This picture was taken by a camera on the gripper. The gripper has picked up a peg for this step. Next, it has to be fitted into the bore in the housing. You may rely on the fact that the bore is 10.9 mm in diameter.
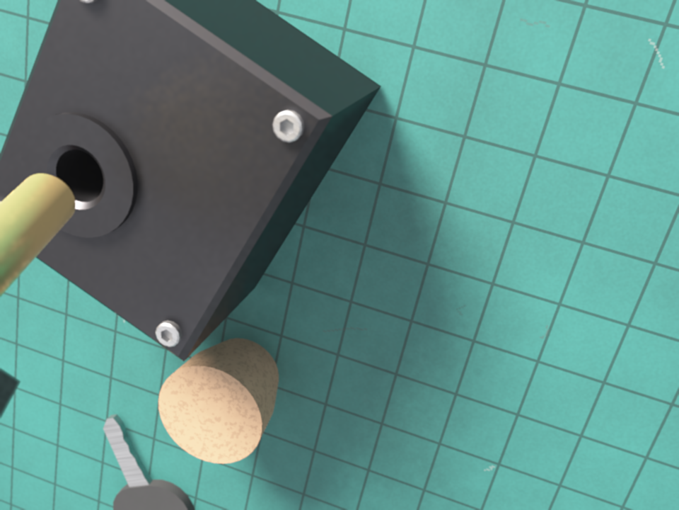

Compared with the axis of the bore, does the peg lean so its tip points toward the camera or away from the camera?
away
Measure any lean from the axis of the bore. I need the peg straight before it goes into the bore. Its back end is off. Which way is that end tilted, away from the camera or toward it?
Toward the camera.
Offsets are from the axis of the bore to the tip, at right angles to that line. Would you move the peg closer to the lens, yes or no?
No
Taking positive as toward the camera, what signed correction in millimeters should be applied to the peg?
-5.6 mm
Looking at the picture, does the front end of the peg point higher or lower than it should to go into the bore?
higher
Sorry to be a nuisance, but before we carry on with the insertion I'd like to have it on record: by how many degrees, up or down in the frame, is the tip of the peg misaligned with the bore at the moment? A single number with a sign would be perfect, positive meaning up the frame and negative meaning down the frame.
+14°
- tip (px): [48, 198]
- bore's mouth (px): [76, 177]
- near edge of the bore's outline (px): [96, 168]
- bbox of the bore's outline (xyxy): [52, 150, 100, 203]
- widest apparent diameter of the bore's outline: 56 px
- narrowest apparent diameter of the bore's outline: 44 px
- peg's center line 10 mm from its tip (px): [20, 227]
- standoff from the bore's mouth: 16.6 mm
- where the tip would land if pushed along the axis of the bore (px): [101, 176]
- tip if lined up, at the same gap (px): [21, 200]
